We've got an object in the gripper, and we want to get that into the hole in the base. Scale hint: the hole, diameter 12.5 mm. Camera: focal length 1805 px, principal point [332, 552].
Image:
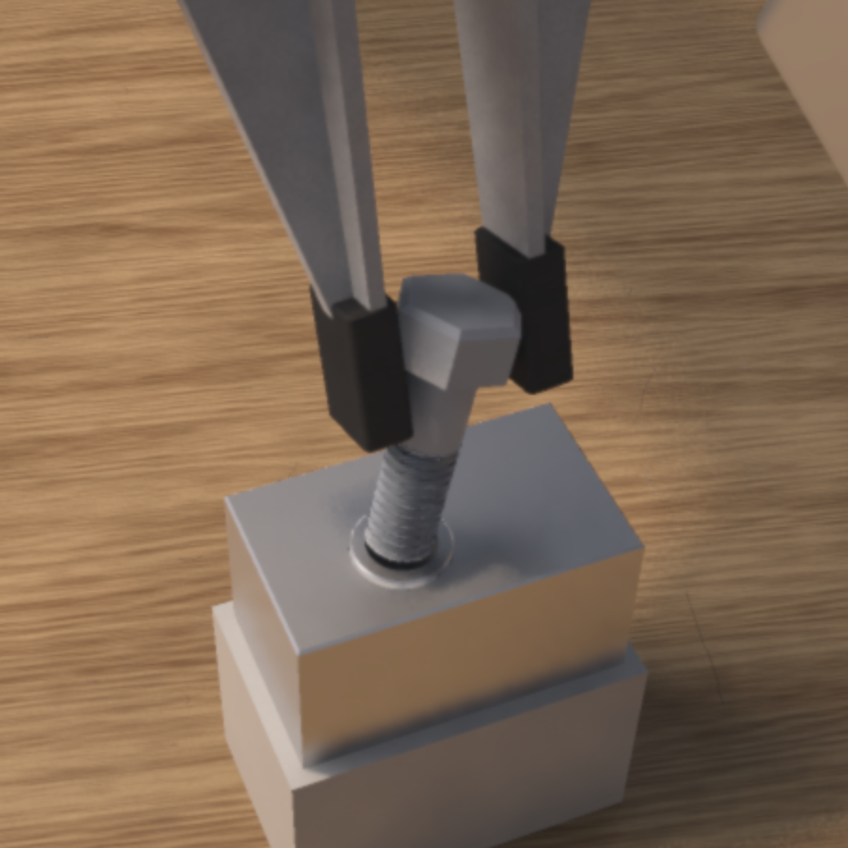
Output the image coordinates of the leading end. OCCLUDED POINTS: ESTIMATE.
[397, 541]

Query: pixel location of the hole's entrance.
[401, 542]

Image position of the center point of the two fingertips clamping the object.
[451, 398]

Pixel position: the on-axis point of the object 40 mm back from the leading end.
[453, 334]

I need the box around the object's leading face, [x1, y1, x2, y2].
[364, 521, 431, 562]

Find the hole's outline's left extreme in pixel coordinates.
[364, 541]

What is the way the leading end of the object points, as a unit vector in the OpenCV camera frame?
[-0.19, 0.80, 0.58]

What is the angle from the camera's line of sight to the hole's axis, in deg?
40 degrees

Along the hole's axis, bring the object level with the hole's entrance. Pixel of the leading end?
[397, 549]

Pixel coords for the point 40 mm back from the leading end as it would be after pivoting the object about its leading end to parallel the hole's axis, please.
[401, 368]

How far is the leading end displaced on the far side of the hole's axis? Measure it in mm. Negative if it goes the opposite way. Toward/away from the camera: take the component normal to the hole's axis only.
-1.6

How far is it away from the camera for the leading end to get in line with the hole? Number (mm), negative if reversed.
+1.6

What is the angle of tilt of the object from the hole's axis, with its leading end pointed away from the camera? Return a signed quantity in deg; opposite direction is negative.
-15
